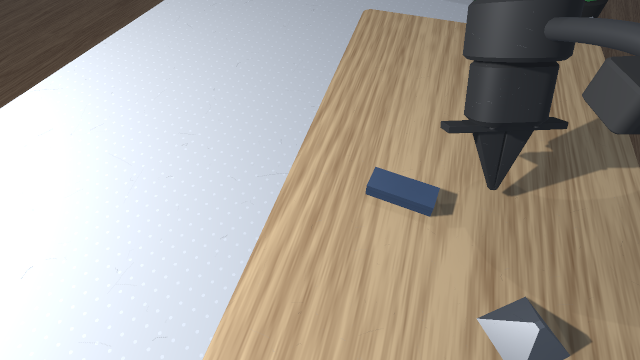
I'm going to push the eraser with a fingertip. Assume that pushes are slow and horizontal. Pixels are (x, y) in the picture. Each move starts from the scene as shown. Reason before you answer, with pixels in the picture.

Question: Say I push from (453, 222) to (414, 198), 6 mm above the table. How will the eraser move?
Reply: Center of mass: (401, 191)
The line of the push goes through the center of mass.
That leaves almost no lever to turn it.
Answer: It slides along with almost no turn.

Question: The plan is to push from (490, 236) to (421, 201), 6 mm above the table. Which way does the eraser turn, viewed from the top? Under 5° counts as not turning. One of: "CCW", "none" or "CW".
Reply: Center of mass: (401, 191)
The line of the push goes through the center of mass.
That leaves almost no lever to turn it.
Answer: none
